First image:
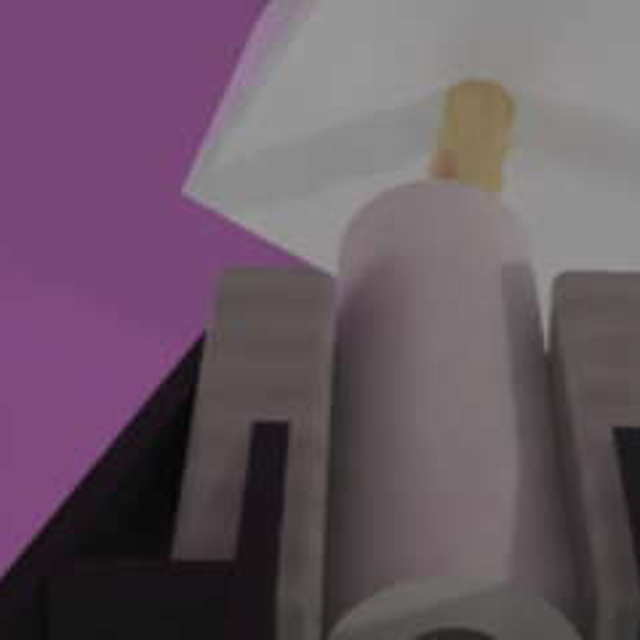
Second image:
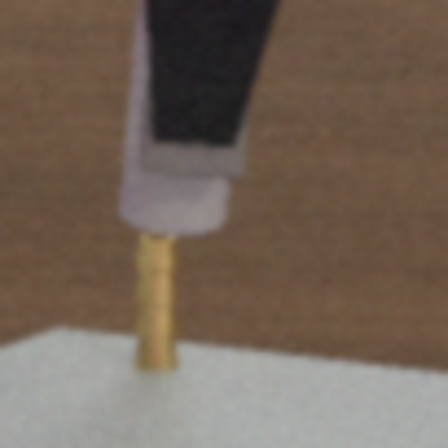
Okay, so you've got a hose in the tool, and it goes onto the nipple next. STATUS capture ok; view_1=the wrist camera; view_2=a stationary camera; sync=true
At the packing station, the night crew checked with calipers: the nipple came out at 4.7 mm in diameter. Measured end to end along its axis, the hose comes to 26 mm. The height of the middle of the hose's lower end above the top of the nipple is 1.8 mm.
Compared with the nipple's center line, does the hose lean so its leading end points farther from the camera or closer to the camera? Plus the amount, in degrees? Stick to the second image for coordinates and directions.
Farther, 10°
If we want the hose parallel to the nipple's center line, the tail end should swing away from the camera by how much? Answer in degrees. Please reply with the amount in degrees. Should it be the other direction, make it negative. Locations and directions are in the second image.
10
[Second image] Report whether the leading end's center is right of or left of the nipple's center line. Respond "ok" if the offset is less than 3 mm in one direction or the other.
ok
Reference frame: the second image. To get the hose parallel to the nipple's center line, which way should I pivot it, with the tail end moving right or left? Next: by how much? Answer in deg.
Left, 4°
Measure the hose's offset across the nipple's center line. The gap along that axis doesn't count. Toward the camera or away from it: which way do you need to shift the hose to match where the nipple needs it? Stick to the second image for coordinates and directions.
Toward
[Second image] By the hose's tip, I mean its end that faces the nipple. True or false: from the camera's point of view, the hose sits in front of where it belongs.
False
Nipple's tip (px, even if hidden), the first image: (450, 254)
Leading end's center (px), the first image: (434, 256)
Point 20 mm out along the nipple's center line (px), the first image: (390, 561)
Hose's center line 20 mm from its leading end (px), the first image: (448, 556)
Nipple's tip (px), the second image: (158, 236)
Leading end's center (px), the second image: (171, 218)
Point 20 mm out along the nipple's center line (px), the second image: (161, 39)
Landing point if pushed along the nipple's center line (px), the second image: (171, 235)
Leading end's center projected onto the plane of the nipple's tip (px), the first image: (439, 234)
